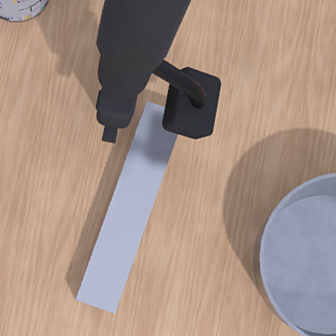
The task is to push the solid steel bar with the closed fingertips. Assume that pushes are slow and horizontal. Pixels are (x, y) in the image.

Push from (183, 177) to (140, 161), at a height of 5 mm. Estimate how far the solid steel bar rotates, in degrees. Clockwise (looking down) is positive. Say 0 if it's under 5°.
-18
